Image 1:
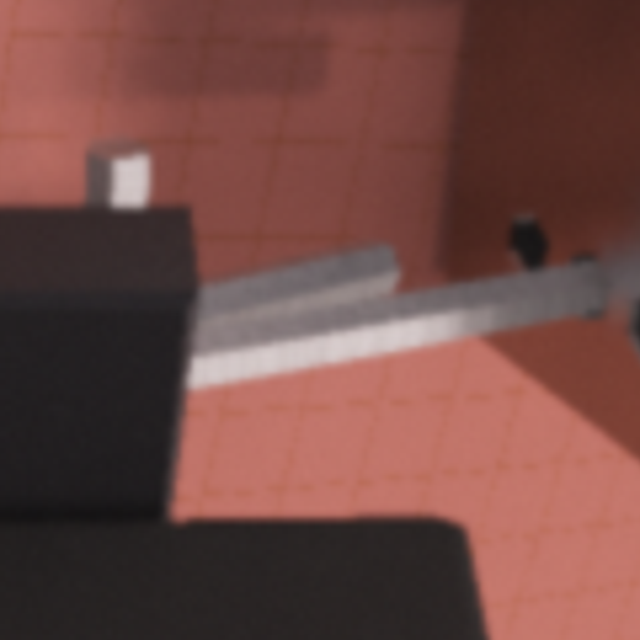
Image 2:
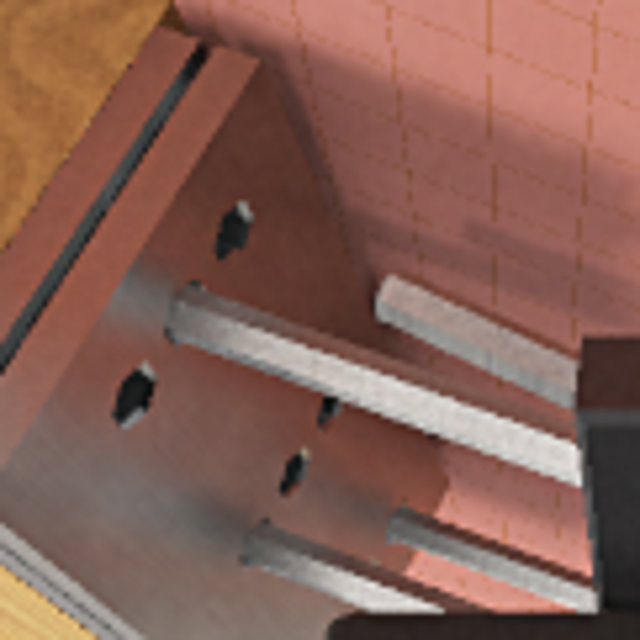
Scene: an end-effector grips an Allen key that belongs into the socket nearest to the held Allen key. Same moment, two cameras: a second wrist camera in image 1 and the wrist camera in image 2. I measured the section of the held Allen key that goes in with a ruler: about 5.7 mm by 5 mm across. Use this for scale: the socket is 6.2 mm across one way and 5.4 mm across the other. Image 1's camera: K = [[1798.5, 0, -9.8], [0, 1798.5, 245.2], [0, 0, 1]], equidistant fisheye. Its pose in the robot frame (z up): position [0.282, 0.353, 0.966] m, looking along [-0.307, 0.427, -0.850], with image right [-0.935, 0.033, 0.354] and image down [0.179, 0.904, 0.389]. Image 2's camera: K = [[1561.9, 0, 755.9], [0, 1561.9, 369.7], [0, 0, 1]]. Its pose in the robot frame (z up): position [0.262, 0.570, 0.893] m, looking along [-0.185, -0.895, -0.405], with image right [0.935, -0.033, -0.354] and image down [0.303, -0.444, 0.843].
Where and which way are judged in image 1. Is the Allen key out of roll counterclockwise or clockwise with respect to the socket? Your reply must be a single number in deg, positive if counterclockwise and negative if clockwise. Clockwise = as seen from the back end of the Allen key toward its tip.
-19

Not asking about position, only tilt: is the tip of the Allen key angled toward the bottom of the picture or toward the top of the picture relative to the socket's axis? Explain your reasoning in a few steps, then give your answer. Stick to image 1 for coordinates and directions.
Tip at [384, 265]
20 mm back along its center line: [214, 306]
If it were straight, that would be at [202, 294]
The difference has a component of 13.1 px toward the bottom of the picture
At about 10.85 px/mm, that's 13.1 / 10.85 = 1.2 mm
Its back end leans asin(1.2 / 20) = 3° that way, so its tip points toward the top of the picture
Final answer: Up

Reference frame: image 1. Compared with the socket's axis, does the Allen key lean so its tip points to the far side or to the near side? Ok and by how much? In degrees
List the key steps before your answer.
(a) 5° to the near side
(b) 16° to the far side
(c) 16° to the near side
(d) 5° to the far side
Tip at [384, 265]
20 mm back along its center line: [214, 306]
If it were straight, that would be at [202, 294]
The difference has a component of 8.4 px to the near side
At about 4.71 px/mm, that's 8.4 / 4.71 = 1.8 mm
Its back end leans asin(1.8 / 20) = 5° that way, so its tip points to the far side
Final answer: d

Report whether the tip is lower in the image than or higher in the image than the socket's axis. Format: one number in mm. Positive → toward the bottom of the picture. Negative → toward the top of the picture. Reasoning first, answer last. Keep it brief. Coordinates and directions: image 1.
Tip at [384, 265], socket at [528, 247]
Gap along the axis ≈ 17.9 mm
Pushed straight in, it lands at [529, 241]
Its miss has a component of 5.6 px toward the top of the picture
Scale that way ≈ 9.78 px/mm
Offset = 5.6 / 9.78 = 0.6 mm
Final answer: -0.6
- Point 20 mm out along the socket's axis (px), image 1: [364, 274]
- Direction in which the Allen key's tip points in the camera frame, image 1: [0.89, -0.18, 0.41]
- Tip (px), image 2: [388, 292]
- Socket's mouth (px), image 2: [233, 233]
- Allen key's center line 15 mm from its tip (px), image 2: [512, 351]
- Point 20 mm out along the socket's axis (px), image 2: [405, 294]
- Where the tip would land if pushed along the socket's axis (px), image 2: [235, 238]

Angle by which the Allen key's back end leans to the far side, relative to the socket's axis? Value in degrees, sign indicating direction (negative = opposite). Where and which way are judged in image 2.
-3

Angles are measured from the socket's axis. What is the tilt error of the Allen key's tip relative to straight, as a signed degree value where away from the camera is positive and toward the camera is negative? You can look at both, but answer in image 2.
+3°
